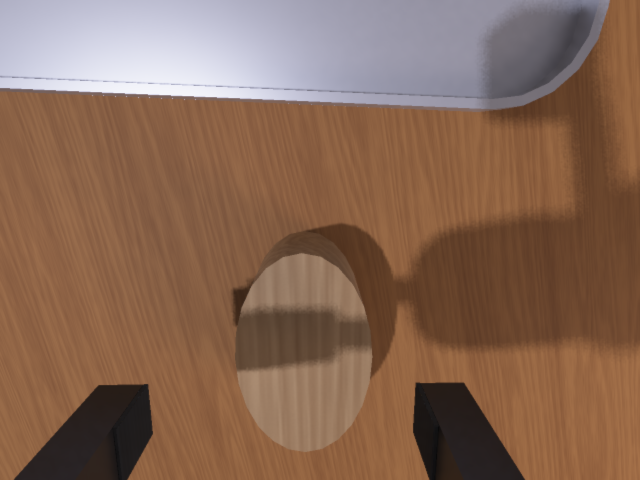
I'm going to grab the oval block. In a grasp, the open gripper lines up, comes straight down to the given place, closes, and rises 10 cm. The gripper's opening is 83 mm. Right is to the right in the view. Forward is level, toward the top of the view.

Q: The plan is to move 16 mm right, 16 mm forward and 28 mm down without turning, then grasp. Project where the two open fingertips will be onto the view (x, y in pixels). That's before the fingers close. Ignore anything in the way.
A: (220, 324) and (442, 323)

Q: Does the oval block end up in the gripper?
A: No
